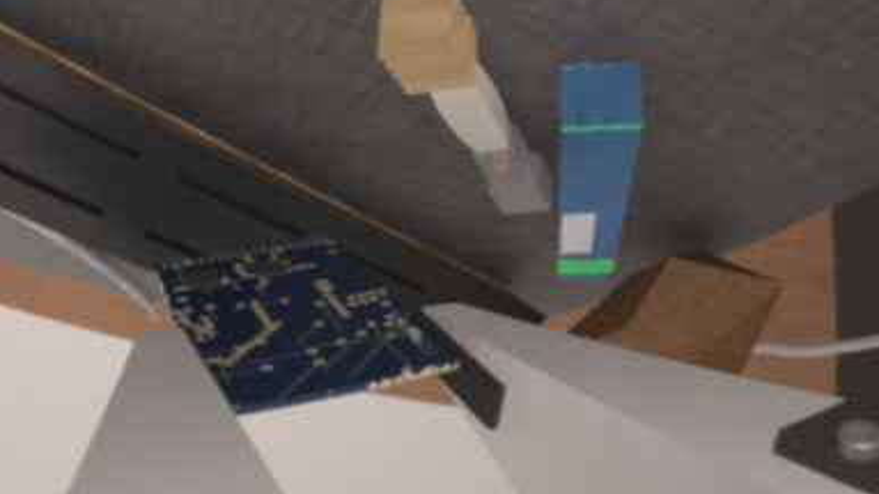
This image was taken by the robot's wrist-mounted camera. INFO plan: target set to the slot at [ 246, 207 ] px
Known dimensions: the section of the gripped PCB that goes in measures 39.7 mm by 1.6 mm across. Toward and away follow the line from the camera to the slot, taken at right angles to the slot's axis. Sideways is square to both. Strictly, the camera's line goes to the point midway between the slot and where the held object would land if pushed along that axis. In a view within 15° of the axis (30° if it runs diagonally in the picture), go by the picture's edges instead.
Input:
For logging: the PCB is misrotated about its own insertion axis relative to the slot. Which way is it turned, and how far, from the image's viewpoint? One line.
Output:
counterclockwise 36 degrees
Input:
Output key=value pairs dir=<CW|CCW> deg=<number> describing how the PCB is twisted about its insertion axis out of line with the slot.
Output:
dir=CCW deg=36
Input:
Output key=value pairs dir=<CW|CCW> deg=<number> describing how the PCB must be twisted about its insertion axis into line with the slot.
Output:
dir=CW deg=36
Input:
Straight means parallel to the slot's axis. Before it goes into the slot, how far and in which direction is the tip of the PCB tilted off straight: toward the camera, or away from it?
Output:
18° away from the camera
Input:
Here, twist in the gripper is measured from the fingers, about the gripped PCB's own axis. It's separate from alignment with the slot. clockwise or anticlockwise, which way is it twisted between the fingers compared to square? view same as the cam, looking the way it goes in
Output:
anticlockwise
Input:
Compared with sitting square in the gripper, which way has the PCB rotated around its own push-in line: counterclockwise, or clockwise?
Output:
It has rotated counterclockwise, by 6 degrees.
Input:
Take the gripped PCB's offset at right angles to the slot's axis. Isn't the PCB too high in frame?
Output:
No
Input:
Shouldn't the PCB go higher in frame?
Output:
Yes
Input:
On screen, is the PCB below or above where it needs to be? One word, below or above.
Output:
below
